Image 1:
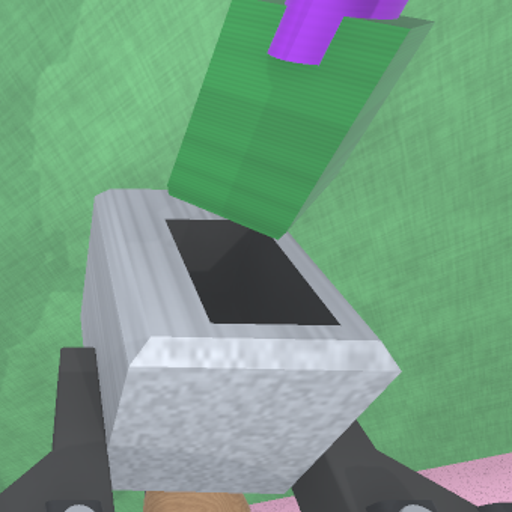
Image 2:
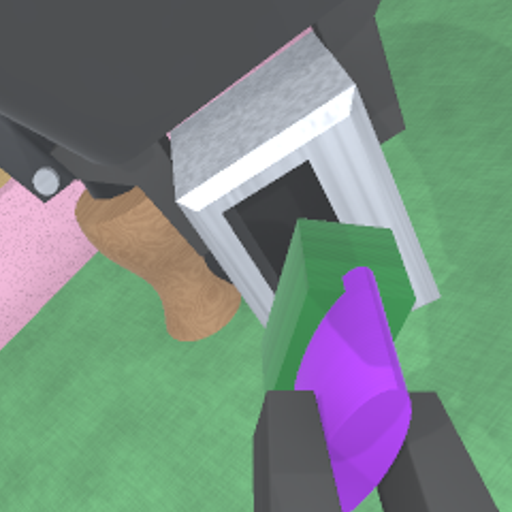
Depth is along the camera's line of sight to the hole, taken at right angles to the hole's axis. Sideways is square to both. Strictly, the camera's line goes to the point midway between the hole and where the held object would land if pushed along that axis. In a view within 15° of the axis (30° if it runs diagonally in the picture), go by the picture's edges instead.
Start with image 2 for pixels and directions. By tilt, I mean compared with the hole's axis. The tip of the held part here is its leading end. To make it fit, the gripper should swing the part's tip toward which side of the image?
Left
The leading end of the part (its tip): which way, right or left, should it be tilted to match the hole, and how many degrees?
Left, 6°
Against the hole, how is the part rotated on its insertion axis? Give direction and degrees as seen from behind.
Clockwise 39°
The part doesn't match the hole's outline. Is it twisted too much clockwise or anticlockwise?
clockwise
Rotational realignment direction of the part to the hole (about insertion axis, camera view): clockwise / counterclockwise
counterclockwise
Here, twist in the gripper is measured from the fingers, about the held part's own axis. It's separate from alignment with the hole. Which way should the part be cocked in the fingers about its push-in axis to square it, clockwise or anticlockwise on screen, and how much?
anticlockwise, 3°
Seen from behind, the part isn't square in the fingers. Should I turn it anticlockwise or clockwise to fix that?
anticlockwise
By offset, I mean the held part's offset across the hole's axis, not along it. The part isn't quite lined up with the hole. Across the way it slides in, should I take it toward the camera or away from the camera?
toward
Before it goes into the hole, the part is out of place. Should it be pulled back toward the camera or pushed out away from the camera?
Pulled back
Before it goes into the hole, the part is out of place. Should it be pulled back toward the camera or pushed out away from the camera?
Pulled back
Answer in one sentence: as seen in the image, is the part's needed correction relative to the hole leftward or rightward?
Its needed correction is leftward.
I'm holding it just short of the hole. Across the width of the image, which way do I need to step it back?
To the left.
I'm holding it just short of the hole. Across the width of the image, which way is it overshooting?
To the right.
